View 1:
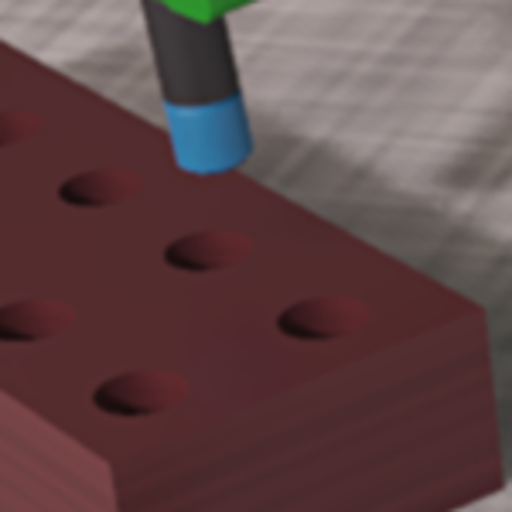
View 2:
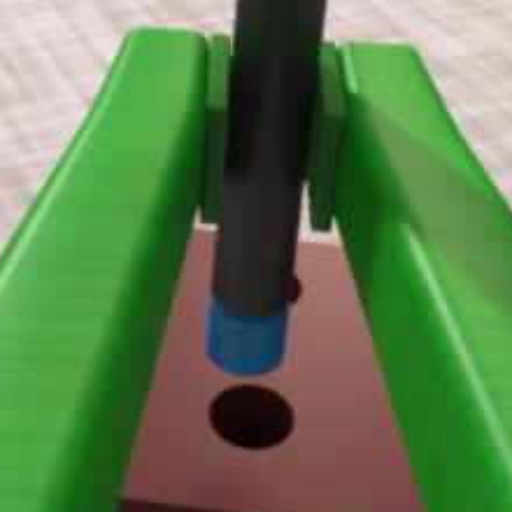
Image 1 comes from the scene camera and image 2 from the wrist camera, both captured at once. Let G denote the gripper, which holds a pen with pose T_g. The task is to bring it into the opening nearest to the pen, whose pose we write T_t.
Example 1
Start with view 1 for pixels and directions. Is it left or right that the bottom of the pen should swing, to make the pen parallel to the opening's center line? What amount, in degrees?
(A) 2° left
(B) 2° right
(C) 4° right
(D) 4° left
D

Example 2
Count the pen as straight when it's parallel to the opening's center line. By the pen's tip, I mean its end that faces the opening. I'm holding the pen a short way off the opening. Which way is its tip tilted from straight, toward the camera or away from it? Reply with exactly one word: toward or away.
away

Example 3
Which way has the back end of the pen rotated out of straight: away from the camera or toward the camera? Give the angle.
Toward the camera, 2°

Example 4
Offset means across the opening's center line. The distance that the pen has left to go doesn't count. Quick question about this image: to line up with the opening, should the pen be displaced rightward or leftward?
It should be displaced leftward.

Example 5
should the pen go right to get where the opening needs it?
no
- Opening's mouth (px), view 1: (207, 250)
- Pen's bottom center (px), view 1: (217, 159)
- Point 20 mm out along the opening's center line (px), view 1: (184, 94)
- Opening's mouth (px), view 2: (251, 416)
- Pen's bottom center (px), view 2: (244, 356)
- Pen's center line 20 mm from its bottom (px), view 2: (259, 209)
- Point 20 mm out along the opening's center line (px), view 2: (265, 289)
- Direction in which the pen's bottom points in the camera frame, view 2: [-0.06, 0.91, 0.41]
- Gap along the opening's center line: 11.5 mm
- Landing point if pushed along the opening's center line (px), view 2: (236, 427)
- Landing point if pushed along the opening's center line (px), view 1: (230, 248)
